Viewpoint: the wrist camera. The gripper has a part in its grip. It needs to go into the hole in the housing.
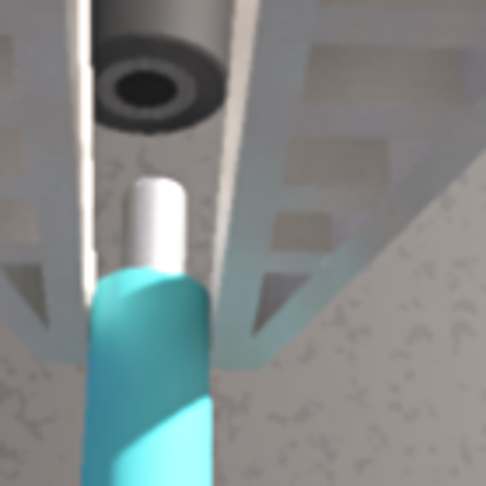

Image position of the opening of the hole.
(145, 89)

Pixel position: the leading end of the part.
(154, 189)

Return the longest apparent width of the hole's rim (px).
65

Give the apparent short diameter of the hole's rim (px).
39

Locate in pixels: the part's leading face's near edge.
(155, 177)

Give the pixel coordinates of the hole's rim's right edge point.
(178, 90)

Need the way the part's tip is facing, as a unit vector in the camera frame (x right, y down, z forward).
[0.07, -0.84, 0.53]

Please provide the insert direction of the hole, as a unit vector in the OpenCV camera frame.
[0.07, -0.84, 0.53]

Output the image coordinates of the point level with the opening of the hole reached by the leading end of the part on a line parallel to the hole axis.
(158, 85)

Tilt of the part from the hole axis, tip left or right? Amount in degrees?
0 deg

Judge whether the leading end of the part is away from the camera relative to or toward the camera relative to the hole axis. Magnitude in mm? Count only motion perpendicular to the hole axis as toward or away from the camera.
0.6 mm toward

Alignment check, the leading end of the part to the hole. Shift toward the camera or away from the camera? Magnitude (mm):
0.6 mm away

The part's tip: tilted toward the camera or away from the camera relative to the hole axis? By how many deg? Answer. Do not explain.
0 deg

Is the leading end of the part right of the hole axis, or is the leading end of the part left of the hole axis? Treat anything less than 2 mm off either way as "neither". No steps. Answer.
neither

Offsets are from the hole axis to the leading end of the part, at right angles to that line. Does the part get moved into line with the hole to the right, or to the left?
left
